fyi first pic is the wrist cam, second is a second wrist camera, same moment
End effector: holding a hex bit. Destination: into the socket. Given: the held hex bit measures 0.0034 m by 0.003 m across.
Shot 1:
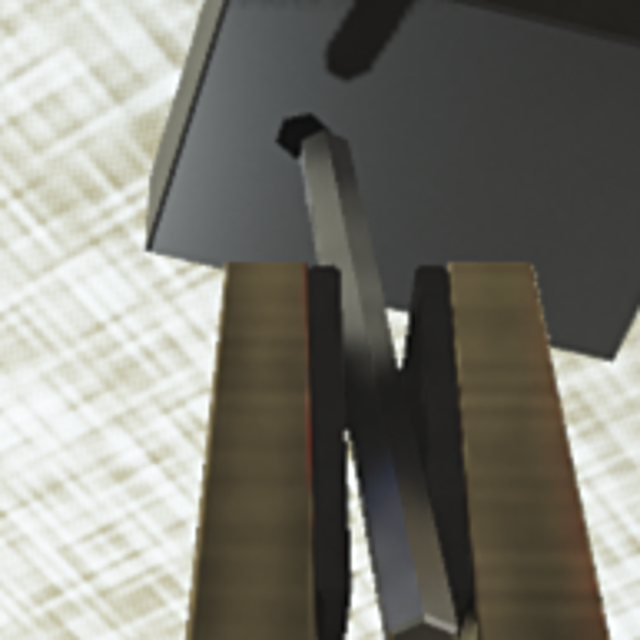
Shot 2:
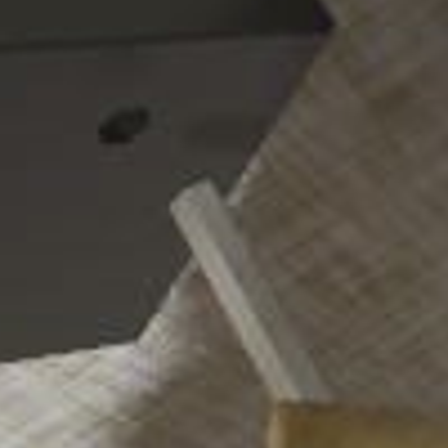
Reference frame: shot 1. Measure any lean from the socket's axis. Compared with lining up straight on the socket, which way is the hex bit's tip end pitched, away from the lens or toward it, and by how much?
Away from the lens, 1.9°
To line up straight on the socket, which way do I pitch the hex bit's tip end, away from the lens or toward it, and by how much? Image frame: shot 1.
Toward the lens, 1.9°
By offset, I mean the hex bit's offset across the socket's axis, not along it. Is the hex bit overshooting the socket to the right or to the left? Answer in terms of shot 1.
right
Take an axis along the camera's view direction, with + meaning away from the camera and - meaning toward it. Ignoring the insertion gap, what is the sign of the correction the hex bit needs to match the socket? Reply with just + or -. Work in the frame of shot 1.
+
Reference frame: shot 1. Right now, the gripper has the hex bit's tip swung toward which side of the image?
Left
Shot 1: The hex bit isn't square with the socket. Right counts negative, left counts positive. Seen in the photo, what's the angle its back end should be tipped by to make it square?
3.5°
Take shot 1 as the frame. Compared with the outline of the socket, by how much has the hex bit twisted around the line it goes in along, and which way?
Anticlockwise, 16.2°.
